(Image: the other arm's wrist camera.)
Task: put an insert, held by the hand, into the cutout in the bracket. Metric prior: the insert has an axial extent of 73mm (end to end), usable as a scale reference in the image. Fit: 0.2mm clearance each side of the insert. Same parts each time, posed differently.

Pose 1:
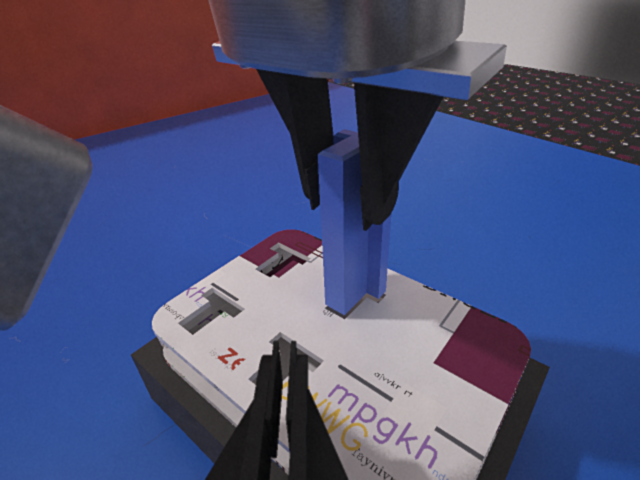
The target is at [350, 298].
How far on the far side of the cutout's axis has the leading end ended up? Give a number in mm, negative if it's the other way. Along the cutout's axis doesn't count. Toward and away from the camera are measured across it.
0.0
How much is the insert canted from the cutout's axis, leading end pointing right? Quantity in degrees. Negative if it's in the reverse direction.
0
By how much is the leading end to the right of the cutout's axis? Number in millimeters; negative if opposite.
0.0
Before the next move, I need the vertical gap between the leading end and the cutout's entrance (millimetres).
1.1

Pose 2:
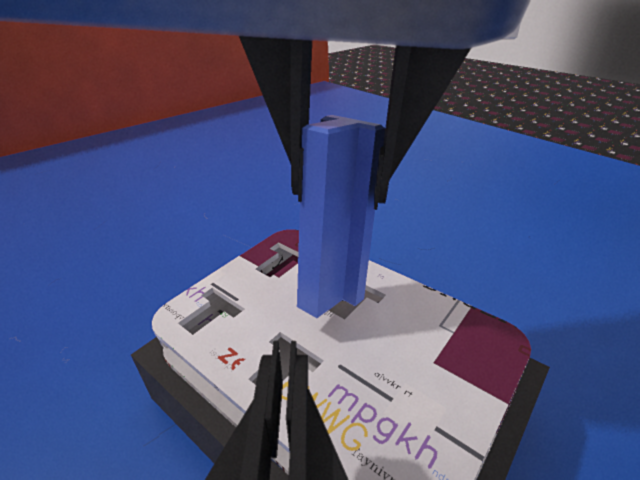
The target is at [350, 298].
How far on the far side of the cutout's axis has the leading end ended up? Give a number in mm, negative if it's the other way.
-12.8
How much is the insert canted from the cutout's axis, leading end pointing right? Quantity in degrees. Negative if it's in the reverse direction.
-5
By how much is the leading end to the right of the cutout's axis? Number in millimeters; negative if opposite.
-11.1
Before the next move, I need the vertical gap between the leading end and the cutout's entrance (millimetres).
10.5

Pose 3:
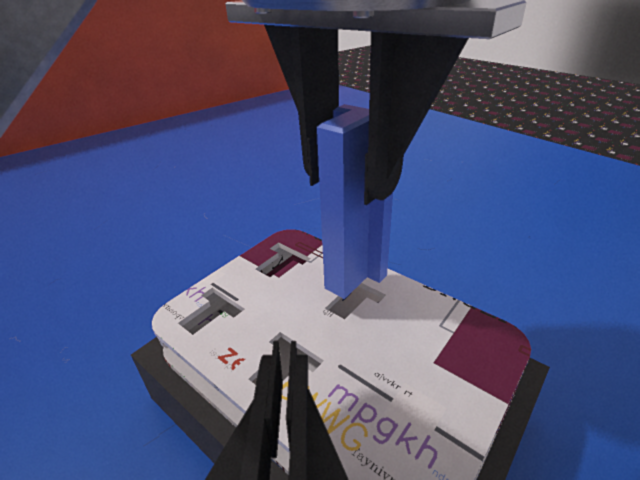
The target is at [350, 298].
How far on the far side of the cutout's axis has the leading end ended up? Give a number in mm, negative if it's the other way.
0.0
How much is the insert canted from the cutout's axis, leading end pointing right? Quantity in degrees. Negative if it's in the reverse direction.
0
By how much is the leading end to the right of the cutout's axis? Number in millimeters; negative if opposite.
0.0
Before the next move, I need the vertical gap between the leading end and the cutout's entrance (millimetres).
10.5

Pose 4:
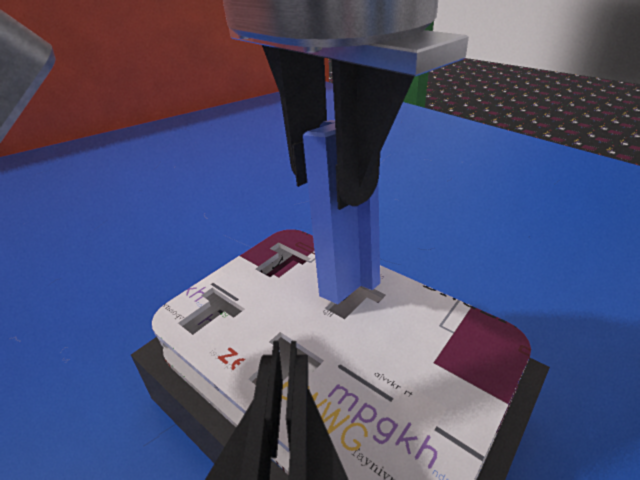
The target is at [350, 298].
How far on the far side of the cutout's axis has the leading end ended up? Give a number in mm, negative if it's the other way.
1.6
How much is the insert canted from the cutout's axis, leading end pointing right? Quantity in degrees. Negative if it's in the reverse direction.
3
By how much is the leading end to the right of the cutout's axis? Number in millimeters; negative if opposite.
-2.5
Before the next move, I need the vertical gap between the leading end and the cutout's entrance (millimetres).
3.8

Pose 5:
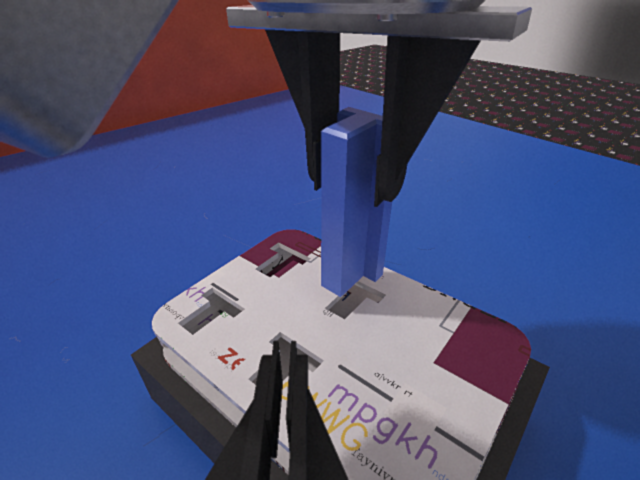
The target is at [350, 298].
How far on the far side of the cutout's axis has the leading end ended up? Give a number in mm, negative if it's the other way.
3.1
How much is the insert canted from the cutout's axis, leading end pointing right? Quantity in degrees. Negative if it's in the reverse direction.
-2
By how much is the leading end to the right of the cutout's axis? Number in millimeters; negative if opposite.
-1.6
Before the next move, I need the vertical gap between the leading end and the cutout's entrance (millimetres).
9.0

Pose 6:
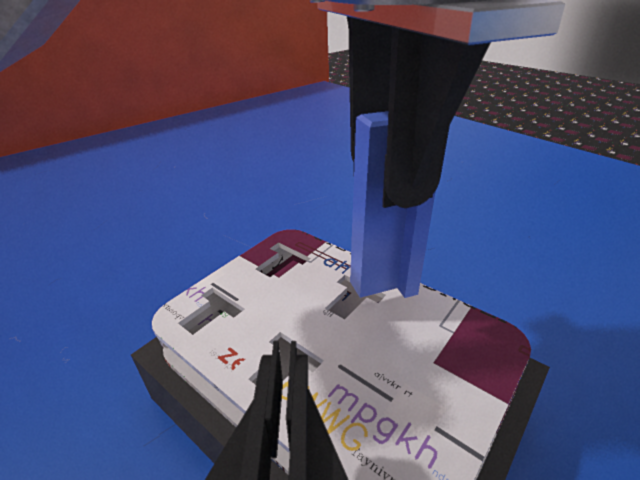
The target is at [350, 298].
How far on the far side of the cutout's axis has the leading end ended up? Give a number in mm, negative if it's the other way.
-3.6
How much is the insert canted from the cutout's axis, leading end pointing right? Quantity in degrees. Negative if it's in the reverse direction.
-1
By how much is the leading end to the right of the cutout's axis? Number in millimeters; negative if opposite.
12.8
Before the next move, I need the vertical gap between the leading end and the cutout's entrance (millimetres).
12.0
